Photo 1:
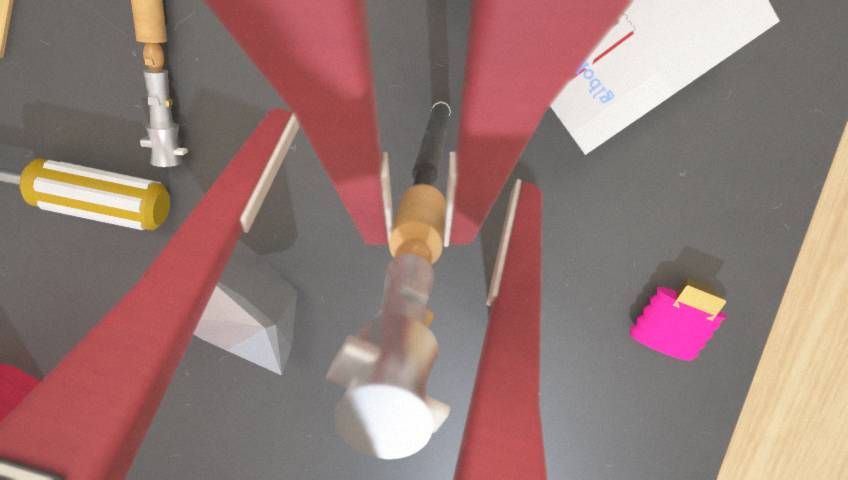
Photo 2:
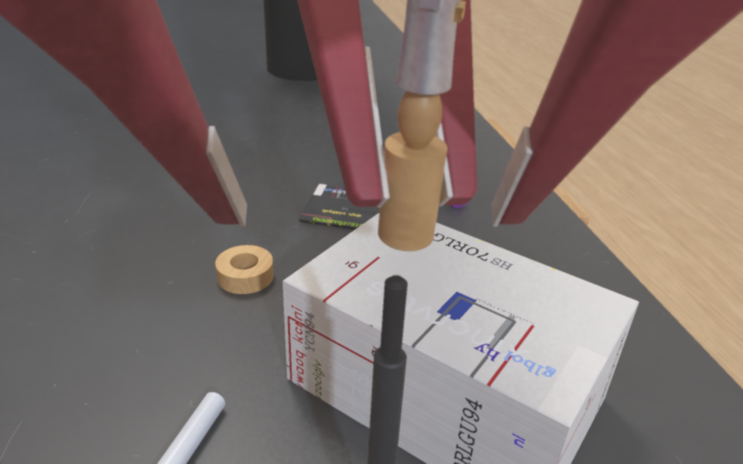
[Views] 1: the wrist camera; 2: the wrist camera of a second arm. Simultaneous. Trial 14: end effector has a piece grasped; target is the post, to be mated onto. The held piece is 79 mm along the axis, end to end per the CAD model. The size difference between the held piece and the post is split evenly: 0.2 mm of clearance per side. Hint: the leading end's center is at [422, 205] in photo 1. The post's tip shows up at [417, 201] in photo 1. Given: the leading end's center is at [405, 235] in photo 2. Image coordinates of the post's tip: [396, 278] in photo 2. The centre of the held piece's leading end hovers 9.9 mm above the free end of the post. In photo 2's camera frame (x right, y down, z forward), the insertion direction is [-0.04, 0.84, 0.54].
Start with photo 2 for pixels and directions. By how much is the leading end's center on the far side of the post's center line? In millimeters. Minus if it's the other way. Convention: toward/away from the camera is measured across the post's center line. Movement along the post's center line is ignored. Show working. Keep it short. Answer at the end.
Photo 2: leading end at [405, 235], post at [396, 278]
Photo 1: leading end at [422, 205], post at [417, 201]
Let g be the gap along the axis, d the offset away from photo 2's camera, and s the offset to the right in photo 2
s ≈ 1.2 mm
In photo 2 it looks 9.8 mm out along the axis: 0.8 g + 0.6 d = 9.8
In photo 1 it looks 0.9 mm out along the axis: 0.37 g - 0.92 d + 0.11 s = 0.9
Solving: g = 9.9 mm, d = 3.1 mm
Answer: +3.1
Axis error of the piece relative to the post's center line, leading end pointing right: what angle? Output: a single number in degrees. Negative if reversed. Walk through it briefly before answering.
Leading end at [405, 235]
30 mm back along its center line: [420, 111]
If it were straight, that would be at [416, 107]
The difference has a component of 4.0 px right
At about 5.12 px/mm, that's 4.0 / 5.12 = 0.8 mm
Its tail end leans asin(0.8 / 30) = 2° that way, so its leading end points left
Answer: -2
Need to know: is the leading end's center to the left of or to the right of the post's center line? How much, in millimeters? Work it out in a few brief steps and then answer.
Leading end at [405, 235], post at [396, 278]
Gap along the axis ≈ 9.9 mm
Pushed straight on, it lands at [402, 270]
Its miss has a component of 5.4 px right
Scale that way ≈ 4.36 px/mm
Offset = 5.4 / 4.36 = 1.2 mm
Answer: 1.2 mm right
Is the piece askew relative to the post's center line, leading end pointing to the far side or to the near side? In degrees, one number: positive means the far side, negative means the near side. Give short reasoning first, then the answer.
Leading end at [405, 235]
30 mm back along its center line: [420, 111]
If it were straight, that would be at [416, 107]
The difference has a component of 2.8 px to the near side
At about 1.92 px/mm, that's 2.8 / 1.92 = 1.5 mm
Its tail end leans asin(1.5 / 30) = 3° that way, so its leading end points to the far side
Answer: +3
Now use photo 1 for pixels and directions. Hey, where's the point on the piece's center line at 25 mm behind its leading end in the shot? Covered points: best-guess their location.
[414, 250]
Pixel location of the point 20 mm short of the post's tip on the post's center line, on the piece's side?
[410, 229]
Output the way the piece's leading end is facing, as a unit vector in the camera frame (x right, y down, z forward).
[0.08, -0.48, 0.87]
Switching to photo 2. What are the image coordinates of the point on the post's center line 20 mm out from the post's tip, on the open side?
[402, 202]
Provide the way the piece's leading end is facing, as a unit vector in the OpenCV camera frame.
[-0.06, 0.81, 0.58]
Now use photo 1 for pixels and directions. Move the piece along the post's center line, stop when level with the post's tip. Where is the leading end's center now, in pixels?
[425, 193]
